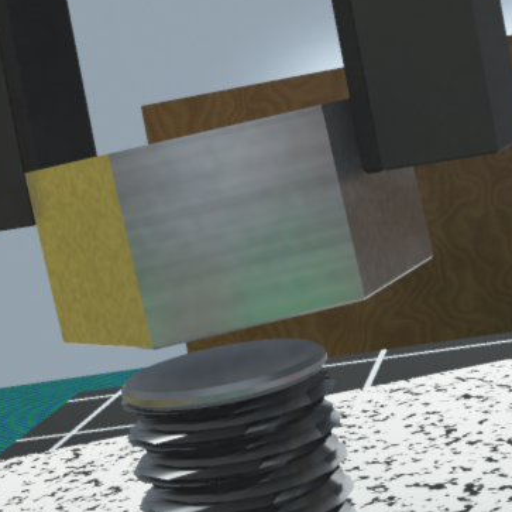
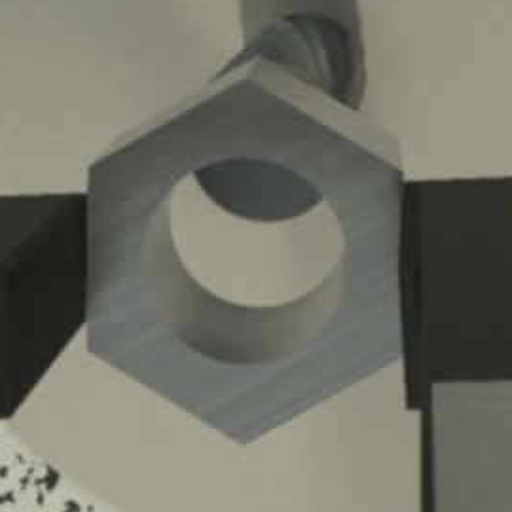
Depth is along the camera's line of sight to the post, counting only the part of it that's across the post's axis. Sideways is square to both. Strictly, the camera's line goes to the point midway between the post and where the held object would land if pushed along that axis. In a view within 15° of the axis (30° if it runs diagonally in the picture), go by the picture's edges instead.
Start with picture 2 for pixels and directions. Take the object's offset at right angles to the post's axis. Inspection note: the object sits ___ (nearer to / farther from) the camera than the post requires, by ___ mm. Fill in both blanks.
Farther from, 8 mm
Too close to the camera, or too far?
Too far.
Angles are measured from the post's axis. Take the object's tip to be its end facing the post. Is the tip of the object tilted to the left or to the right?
The tip is tilted to the left.
